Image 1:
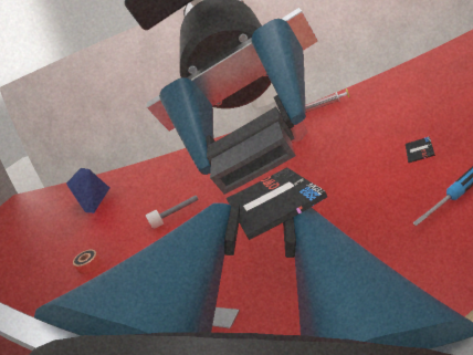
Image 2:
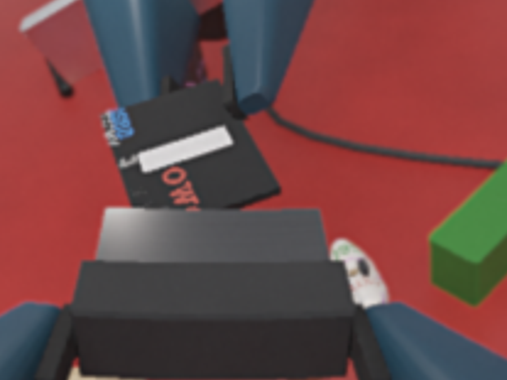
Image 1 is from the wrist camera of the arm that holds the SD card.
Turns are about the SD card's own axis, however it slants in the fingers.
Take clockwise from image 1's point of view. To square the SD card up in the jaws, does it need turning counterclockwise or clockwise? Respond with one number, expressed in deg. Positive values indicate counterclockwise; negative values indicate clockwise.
-26.5
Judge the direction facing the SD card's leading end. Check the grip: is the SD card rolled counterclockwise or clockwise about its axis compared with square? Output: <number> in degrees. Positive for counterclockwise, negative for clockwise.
-26.5
